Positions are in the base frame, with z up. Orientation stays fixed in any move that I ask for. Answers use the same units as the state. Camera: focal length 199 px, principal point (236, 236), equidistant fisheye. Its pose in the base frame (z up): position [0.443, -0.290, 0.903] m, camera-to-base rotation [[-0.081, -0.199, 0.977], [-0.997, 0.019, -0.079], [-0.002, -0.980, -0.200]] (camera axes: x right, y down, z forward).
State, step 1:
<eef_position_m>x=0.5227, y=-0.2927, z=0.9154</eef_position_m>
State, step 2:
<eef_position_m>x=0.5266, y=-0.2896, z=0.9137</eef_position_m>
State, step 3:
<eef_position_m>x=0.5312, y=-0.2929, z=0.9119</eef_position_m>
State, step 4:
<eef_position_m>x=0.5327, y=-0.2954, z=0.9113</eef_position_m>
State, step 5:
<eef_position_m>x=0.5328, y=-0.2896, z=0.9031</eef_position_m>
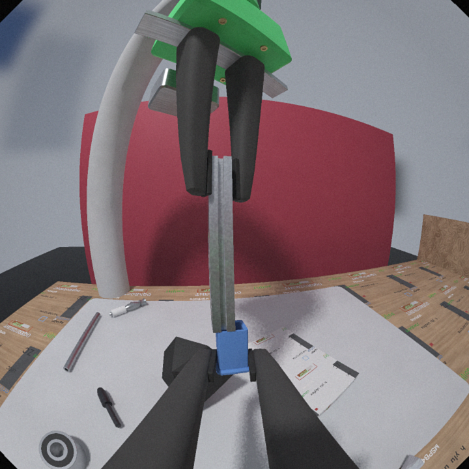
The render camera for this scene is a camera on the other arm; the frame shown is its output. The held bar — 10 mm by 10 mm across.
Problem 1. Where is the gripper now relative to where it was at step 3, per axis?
x=0.0016, y=0.0033, z=-0.0088
